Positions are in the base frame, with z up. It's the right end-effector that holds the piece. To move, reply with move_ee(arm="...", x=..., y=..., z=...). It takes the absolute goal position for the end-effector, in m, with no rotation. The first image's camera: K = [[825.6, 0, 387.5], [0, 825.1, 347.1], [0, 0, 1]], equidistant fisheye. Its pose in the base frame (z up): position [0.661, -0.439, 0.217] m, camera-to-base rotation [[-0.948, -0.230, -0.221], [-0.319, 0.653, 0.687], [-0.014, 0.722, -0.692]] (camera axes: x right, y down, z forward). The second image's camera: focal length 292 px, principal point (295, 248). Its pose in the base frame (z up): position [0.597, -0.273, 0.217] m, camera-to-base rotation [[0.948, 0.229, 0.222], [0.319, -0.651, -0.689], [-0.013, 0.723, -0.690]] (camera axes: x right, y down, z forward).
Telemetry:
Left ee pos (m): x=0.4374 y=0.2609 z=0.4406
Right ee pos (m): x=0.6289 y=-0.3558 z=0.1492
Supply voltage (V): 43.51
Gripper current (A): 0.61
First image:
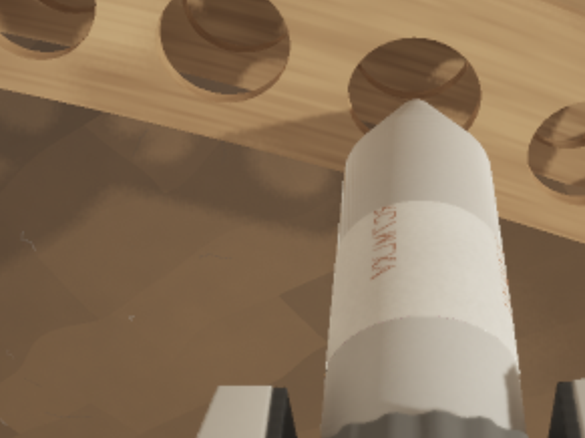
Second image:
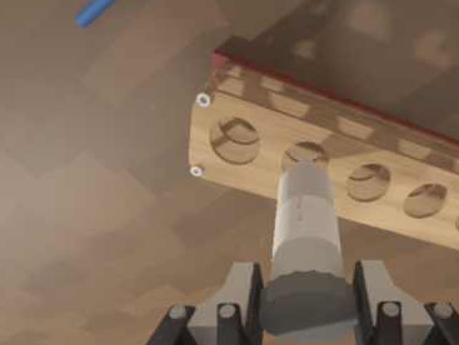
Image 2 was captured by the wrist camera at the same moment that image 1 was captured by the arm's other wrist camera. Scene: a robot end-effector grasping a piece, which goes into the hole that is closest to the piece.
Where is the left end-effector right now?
x=0.4374 y=0.2609 z=0.4406

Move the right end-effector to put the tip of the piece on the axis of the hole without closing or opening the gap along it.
move_ee(arm="right", x=0.6301, y=-0.3582, z=0.1492)
